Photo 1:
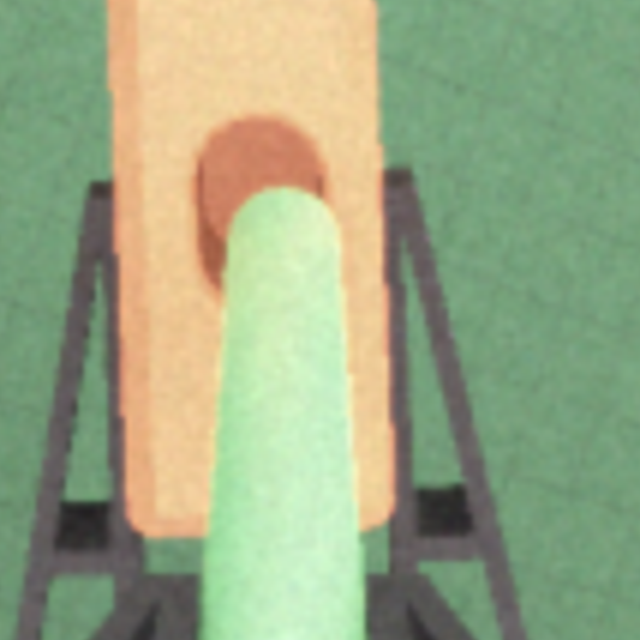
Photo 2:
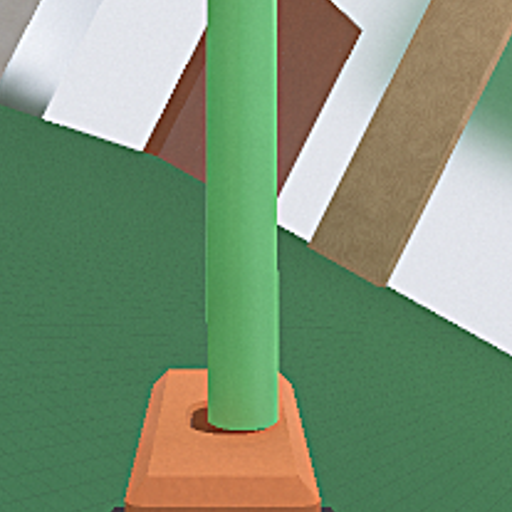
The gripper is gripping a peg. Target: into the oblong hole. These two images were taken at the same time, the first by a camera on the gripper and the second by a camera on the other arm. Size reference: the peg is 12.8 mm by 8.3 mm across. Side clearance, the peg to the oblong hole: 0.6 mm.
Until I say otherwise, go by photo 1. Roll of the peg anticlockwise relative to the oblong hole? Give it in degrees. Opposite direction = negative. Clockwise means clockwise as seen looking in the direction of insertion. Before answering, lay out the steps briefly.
Across its tip, its midline runs from [227, 275] to [339, 275]
Matched to the oblong hole, that would run from [227, 277] to [339, 273]
So it's rolled about 3° clockwise
Final answer: -3

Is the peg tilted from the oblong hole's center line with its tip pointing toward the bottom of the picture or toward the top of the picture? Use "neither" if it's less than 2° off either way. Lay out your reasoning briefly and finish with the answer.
Tip at [283, 275]
50 mm back along its center line: [282, 566]
If it were straight, that would be at [283, 516]
The difference has a component of 49.9 px toward the bottom of the picture
At about 18.93 px/mm, that's 49.9 / 18.93 = 2.6 mm
Its tail end leans asin(2.6 / 50) = 3° that way, so its tip points toward the top of the picture
Final answer: up

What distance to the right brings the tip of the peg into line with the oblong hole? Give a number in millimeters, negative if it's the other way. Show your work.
Tip at [283, 275], oblong hole at [259, 214]
Gap along the axis ≈ 1.6 mm
Pushed straight in, it lands at [283, 269]
Its miss has a component of 23.9 px to the right
Scale that way ≈ 13.37 px/mm
Offset = 23.9 / 13.37 = 1.8 mm
Final answer: -1.8

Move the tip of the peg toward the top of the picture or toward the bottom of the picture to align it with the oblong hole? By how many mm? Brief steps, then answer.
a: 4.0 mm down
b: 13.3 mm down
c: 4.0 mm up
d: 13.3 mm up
Tip at [283, 275], oblong hole at [259, 214]
Gap along the axis ≈ 1.6 mm
Pushed straight in, it lands at [283, 269]
Its miss has a component of 55.1 px toward the bottom of the picture
Scale that way ≈ 13.71 px/mm
Offset = 55.1 / 13.71 = 4.0 mm
Final answer: c
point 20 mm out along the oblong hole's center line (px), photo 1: [256, 286]
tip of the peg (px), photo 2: [243, 411]
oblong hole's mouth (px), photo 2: [229, 415]
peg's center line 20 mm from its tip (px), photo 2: [242, 244]
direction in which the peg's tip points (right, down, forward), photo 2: [0.00, 1.00, 0.00]
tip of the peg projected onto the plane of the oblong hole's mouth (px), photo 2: [243, 425]
